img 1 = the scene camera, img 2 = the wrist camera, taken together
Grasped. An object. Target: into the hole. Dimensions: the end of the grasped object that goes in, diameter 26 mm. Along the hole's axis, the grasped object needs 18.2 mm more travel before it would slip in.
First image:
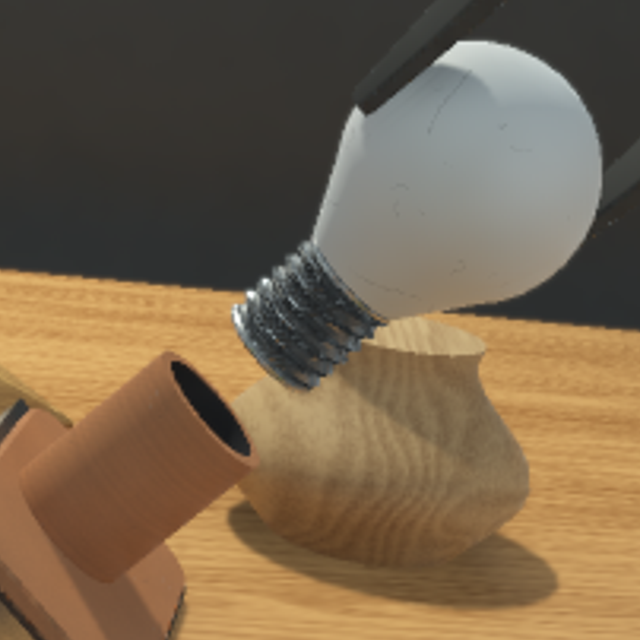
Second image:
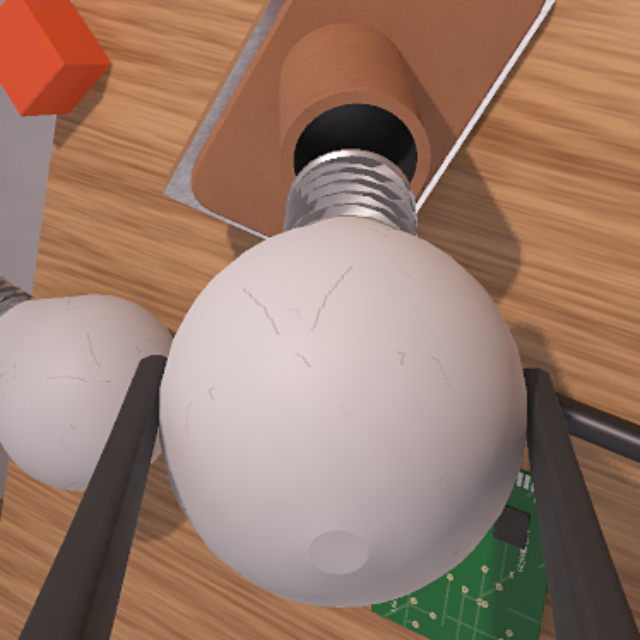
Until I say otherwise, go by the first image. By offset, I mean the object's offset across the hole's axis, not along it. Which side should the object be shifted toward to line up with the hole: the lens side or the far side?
the far side

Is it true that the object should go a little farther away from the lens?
Yes

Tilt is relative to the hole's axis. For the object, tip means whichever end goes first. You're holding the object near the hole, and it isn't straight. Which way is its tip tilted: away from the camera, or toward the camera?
away

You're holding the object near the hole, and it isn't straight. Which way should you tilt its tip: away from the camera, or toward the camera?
toward
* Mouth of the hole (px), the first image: (211, 408)
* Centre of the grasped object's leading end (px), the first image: (268, 351)
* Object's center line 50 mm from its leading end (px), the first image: (438, 200)
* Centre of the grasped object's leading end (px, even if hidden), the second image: (351, 201)
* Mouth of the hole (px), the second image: (355, 160)
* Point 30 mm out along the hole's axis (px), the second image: (366, 231)
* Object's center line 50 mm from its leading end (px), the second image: (345, 367)
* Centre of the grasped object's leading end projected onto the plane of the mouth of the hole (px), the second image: (346, 160)
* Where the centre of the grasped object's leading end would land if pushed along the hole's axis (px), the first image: (205, 403)
